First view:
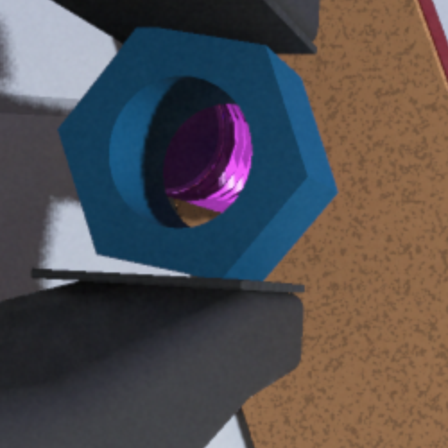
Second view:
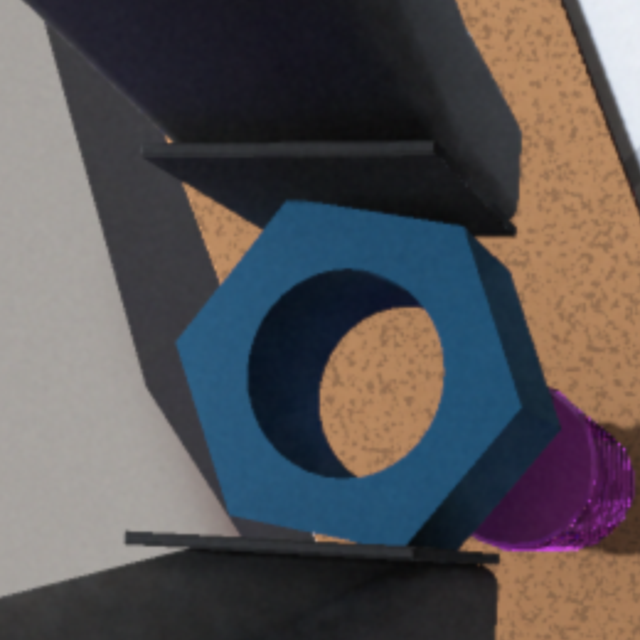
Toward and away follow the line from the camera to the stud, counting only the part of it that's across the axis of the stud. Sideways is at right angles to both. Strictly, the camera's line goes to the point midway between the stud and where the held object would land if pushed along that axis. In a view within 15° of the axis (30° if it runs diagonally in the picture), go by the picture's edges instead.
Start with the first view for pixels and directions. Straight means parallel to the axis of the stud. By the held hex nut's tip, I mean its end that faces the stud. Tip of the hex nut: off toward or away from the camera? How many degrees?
Away, 5°

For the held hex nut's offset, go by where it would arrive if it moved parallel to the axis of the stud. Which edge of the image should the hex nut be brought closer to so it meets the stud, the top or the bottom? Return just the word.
top

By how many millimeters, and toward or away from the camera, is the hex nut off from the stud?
10.8 mm toward the camera.

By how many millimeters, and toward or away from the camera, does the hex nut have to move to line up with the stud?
10.8 mm away from the camera.
